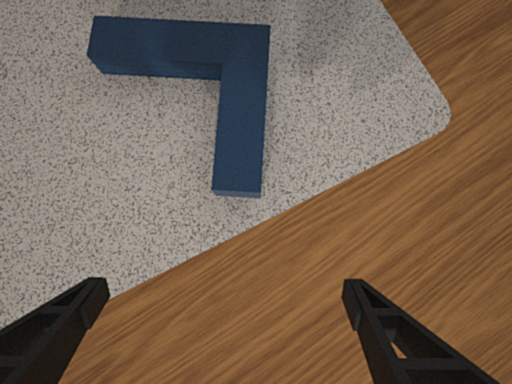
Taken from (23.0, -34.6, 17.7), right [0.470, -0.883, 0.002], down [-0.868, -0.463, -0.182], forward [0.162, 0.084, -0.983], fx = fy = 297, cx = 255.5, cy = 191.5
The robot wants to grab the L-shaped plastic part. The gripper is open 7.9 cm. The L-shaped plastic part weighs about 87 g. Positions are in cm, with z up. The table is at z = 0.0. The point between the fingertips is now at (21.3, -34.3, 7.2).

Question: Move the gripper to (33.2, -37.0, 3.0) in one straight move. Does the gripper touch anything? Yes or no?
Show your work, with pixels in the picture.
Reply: Path of the gripper's tip: (225, 287) to (386, 96)
Height above the table: 7.2 cm to 3.0 cm
Nothing is in the way.
Answer: No

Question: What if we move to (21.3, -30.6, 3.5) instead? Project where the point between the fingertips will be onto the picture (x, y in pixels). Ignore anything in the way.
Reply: (163, 237)

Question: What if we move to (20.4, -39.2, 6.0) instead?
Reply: (335, 371)

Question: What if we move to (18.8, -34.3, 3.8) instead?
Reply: (205, 330)

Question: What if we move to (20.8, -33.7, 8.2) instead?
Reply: (196, 295)
